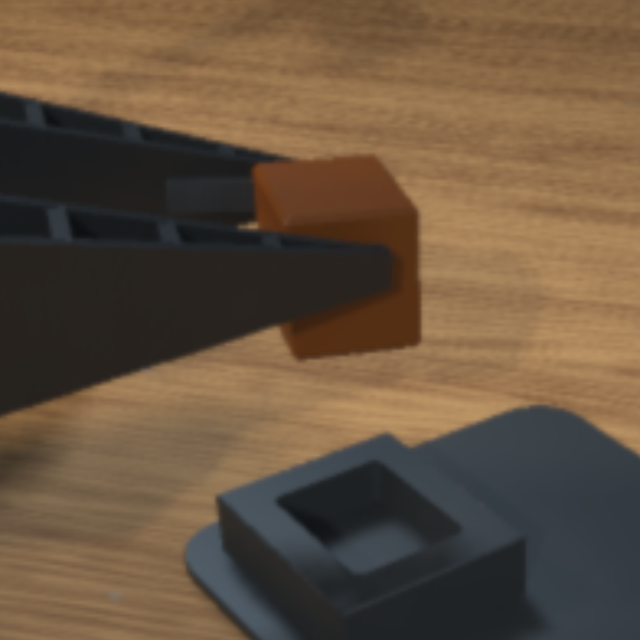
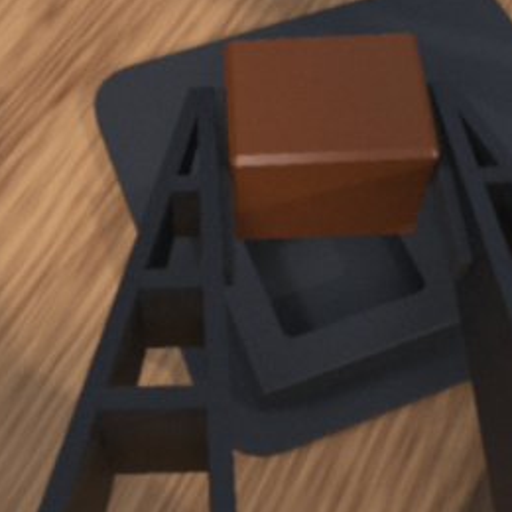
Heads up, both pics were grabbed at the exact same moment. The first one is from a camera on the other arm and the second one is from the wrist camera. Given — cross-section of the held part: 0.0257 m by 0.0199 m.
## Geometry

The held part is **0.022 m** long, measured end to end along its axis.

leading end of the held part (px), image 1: x=340, y=322
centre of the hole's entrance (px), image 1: x=367, y=514
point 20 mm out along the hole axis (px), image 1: x=360, y=409
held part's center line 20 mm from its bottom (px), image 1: x=333, y=195
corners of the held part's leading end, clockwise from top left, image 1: x=269, y=299, x=378, y=288, x=415, y=347, x=298, y=361
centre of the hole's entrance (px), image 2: x=332, y=259
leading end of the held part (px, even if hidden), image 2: x=315, y=178
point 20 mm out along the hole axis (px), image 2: x=350, y=208
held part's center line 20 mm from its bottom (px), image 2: x=325, y=100
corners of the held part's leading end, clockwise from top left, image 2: x=232, y=131, x=387, y=125, x=406, y=230, x=238, y=237
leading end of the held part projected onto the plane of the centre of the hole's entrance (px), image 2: x=292, y=265
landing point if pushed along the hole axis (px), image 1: x=352, y=492
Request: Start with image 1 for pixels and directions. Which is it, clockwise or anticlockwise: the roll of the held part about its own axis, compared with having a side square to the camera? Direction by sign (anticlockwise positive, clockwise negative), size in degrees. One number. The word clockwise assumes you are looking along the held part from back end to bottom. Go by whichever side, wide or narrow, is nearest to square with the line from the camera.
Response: +11
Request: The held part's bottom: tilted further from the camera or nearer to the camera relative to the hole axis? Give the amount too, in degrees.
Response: nearer, 4 degrees
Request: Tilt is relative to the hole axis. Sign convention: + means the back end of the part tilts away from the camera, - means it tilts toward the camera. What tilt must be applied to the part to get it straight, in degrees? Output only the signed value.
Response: -4
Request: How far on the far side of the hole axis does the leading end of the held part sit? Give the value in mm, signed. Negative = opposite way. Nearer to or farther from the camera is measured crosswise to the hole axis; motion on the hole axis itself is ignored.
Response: +7
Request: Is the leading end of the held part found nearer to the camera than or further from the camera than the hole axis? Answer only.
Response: further
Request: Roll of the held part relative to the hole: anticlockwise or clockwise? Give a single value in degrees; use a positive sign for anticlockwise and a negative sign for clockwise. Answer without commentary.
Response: -19
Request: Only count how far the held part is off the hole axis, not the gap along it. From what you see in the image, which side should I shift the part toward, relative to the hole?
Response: The right
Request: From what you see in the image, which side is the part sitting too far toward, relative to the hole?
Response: The left
